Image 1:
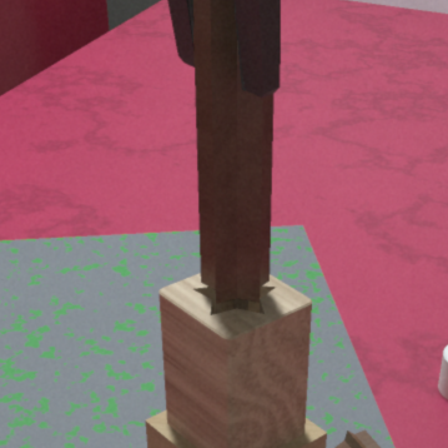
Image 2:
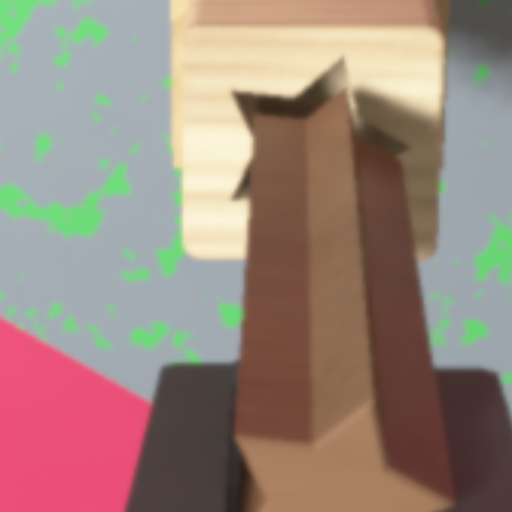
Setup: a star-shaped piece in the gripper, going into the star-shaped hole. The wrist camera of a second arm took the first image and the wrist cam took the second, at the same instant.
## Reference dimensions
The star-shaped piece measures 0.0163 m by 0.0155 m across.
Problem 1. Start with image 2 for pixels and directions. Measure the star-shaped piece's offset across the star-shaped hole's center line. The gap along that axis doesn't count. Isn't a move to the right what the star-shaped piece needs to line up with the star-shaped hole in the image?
No
